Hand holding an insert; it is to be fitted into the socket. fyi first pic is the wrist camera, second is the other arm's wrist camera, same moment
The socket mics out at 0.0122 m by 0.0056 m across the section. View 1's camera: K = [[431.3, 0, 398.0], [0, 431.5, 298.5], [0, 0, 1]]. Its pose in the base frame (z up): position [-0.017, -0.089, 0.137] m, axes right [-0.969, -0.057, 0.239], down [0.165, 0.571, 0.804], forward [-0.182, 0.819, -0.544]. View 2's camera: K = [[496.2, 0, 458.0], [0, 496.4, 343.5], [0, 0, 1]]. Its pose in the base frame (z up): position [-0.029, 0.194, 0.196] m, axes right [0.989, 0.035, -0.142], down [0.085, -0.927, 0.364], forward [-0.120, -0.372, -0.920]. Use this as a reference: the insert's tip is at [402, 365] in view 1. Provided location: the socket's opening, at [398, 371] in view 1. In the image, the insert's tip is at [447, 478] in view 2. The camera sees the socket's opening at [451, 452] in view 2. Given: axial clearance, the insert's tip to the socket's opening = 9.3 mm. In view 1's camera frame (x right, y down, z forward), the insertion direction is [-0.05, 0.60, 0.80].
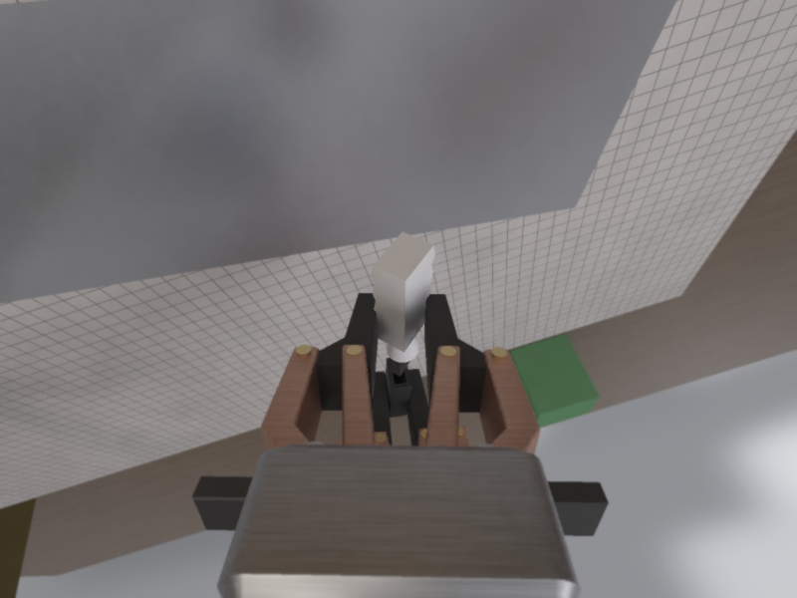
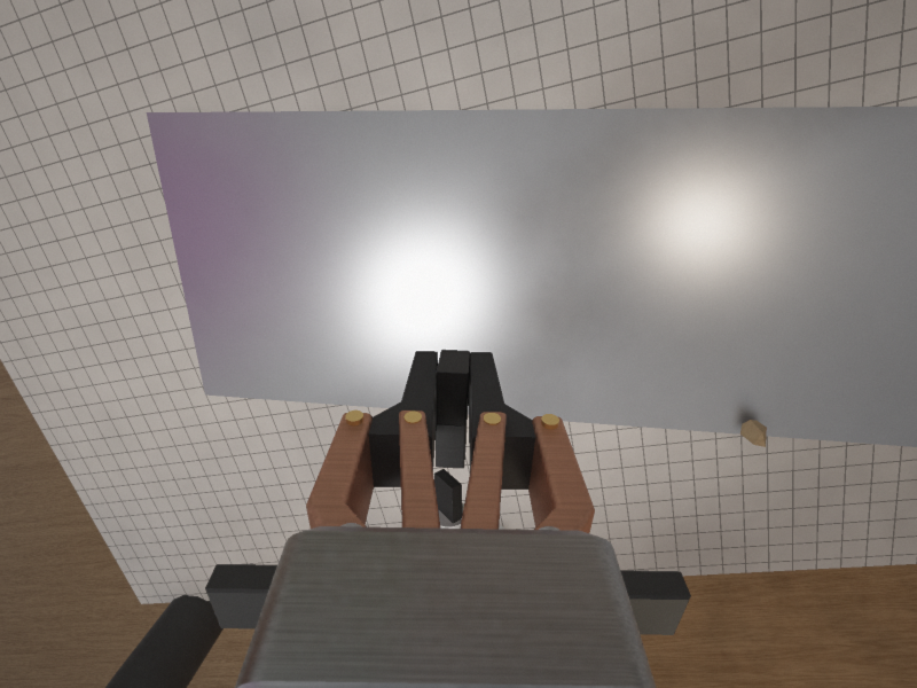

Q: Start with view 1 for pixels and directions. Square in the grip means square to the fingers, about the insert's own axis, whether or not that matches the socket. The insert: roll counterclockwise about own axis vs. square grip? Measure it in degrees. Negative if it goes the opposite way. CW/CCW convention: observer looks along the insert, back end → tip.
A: -31
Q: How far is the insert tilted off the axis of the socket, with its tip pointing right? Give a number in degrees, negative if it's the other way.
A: 3
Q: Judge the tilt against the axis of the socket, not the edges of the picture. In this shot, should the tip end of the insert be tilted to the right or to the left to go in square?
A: It should be tilted to the left.
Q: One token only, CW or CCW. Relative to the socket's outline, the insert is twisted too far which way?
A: CW
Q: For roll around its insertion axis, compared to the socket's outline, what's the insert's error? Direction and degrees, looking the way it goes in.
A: Clockwise 40°
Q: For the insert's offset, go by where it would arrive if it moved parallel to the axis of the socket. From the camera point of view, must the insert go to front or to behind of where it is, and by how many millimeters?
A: To behind, 1.6 mm
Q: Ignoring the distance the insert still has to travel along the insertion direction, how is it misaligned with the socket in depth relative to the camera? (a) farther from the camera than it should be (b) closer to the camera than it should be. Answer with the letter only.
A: b
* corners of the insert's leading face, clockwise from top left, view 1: [404, 355], [411, 359], [400, 376], [392, 372]
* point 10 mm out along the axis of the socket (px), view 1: [399, 361]
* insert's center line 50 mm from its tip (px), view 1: [403, 298]
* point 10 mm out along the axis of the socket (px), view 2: [450, 476]
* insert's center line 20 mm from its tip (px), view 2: [449, 522]
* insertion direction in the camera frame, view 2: [0.03, -0.91, -0.41]
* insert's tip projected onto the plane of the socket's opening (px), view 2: [448, 456]
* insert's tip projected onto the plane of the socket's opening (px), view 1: [401, 375]
